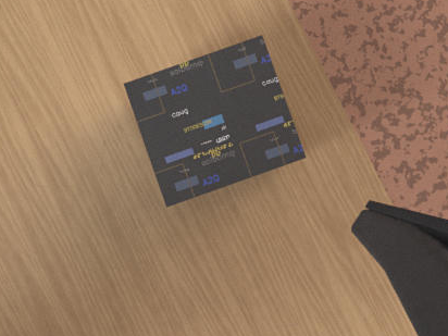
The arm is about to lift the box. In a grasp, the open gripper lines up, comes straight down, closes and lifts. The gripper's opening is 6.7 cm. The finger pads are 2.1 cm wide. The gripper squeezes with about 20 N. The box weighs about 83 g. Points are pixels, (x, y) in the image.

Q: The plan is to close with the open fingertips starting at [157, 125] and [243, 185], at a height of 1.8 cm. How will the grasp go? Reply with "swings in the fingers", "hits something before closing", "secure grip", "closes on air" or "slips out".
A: hits something before closing
